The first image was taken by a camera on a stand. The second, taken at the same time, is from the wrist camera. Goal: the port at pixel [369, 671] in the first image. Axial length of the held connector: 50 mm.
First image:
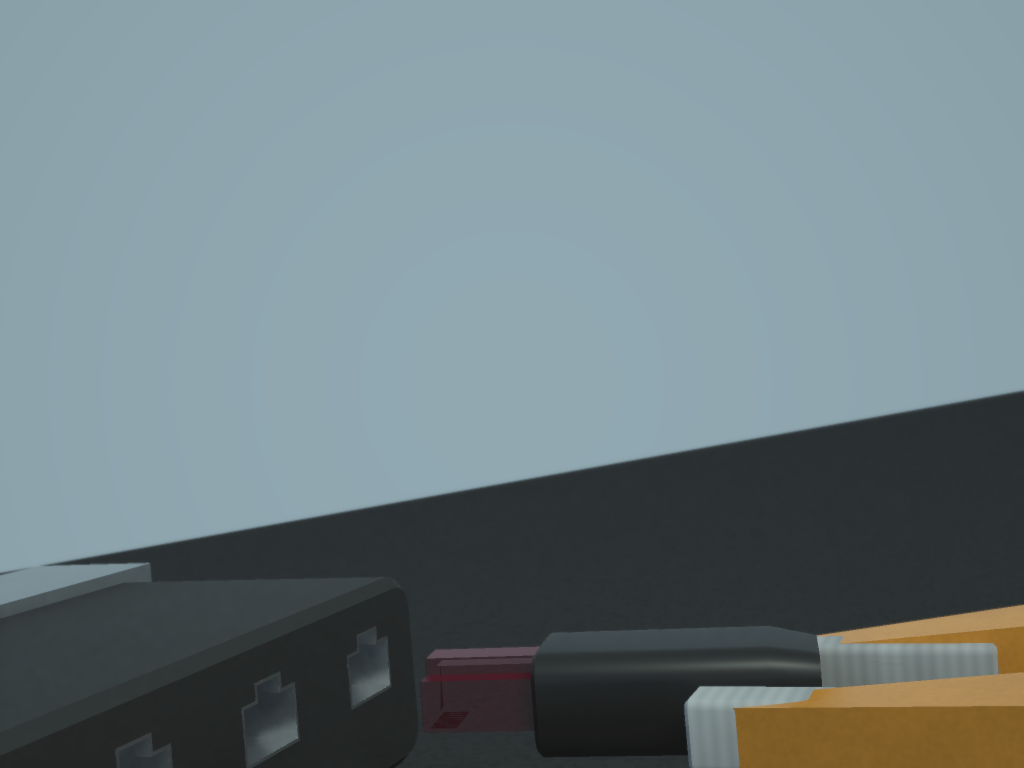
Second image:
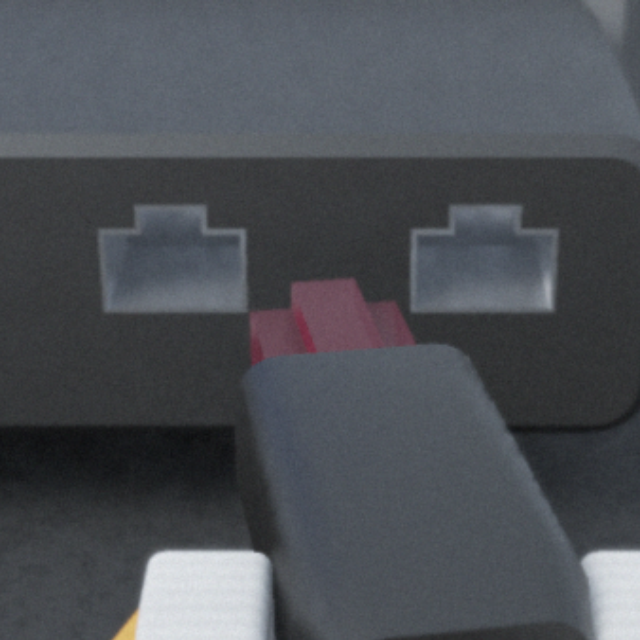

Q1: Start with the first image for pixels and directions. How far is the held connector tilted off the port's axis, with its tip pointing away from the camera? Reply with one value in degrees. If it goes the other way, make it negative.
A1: -10

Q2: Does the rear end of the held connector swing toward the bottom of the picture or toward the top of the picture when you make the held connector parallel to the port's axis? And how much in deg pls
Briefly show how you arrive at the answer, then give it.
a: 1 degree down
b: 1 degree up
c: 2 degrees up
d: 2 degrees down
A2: Tip at [431, 695]
50 mm back along its center line: [819, 686]
If it were straight, that would be at [815, 701]
The difference has a component of 14.5 px toward the top of the picture
At about 8.44 px/mm, that's 14.5 / 8.44 = 1.7 mm
Its rear end leans asin(1.7 / 50) = 2° that way, so its tip points toward the bottom of the picture
=> d

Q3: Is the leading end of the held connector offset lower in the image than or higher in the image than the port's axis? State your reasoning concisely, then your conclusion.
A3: Tip at [431, 695], port at [369, 671]
Gap along the axis ≈ 16.4 mm
Pushed straight in, it lands at [323, 693]
Its miss has a component of 22.4 px toward the bottom of the picture
Scale that way ≈ 7.26 px/mm
Offset = 22.4 / 7.26 = 3.1 mm
=> Lower

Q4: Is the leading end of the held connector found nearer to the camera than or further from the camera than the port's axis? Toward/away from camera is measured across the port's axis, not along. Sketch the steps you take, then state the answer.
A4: The first image: tip at [431, 695], port at [369, 671]
The second image: tip at [322, 343], port at [483, 271]
Let g be the gap along the axis, d the offset away from the first image's camera, and s the offset downward in the first image
s ≈ 3.1 mm
In the first image it looks 8.3 mm out along the axis: 0.89 g + 0.46 d = 8.3
In the second image it looks -13.5 mm across the axis (right is positive): 0.91 d - 0.41 s = -13.5
Solving: g = 16.3 mm, d = -13.4 mm
=> Nearer
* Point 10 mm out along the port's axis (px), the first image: [431, 672]
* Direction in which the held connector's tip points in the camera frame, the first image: [-0.98, 0.07, 0.19]
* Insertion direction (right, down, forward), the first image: [-0.93, 0.07, 0.36]
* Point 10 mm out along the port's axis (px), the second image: [490, 316]
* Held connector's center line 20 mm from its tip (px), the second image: [368, 460]
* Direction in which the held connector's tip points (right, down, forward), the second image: [-0.18, -0.47, 0.87]
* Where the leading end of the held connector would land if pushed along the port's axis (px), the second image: [326, 266]
